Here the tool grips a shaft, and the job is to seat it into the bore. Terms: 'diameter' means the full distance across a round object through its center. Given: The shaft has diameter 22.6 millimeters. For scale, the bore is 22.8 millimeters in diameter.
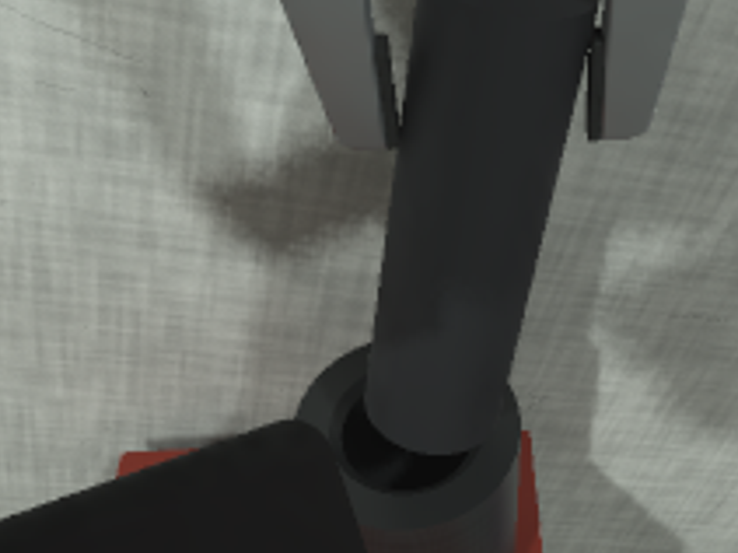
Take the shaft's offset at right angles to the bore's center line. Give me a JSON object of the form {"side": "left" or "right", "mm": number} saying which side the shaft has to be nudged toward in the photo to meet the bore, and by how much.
{"side": "left", "mm": 5}
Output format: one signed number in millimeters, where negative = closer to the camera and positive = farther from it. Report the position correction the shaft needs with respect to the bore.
2
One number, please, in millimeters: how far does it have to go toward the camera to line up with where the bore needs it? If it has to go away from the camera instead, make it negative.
-2 mm
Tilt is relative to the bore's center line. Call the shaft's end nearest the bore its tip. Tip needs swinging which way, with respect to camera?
Away from the camera.
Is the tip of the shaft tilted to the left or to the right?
The tip is tilted to the left.
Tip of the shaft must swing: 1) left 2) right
2
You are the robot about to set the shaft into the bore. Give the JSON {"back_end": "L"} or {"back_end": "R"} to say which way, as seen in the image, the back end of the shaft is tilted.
{"back_end": "R"}
